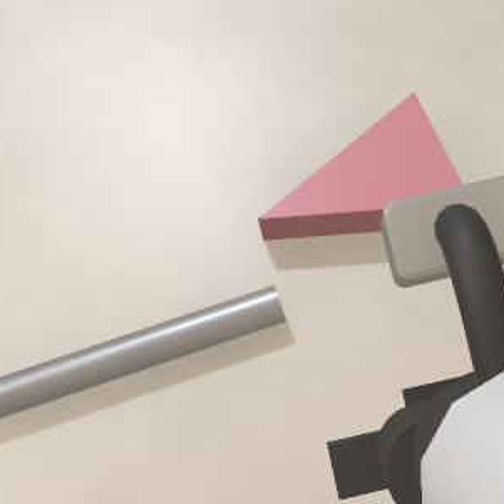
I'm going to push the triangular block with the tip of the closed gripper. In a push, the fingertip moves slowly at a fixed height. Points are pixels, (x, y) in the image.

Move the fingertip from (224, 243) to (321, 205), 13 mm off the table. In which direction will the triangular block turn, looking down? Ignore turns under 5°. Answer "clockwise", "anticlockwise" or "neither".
neither
